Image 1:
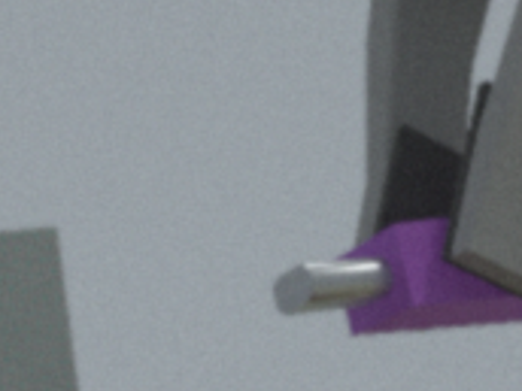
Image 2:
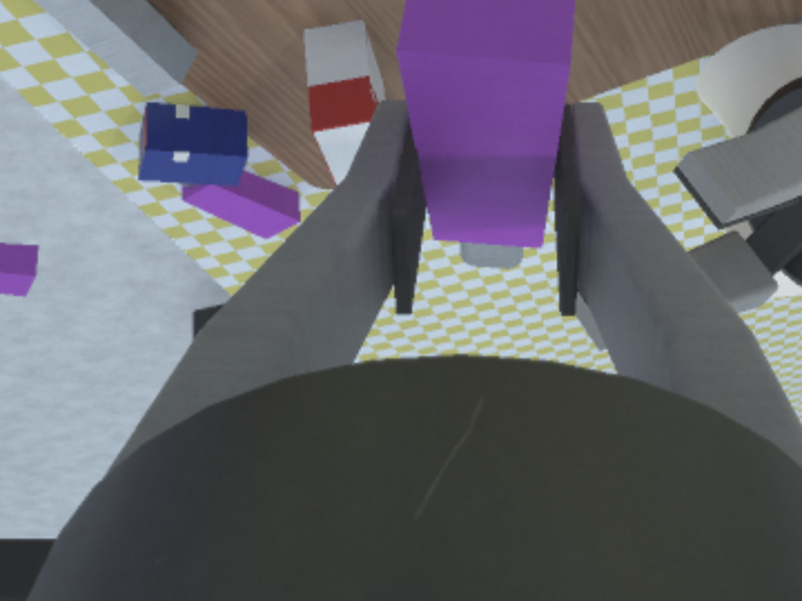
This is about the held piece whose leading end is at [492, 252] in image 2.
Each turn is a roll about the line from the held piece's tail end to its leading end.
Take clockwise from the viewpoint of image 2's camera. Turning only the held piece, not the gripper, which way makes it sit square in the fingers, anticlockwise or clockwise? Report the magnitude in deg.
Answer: Anticlockwise, 4 deg
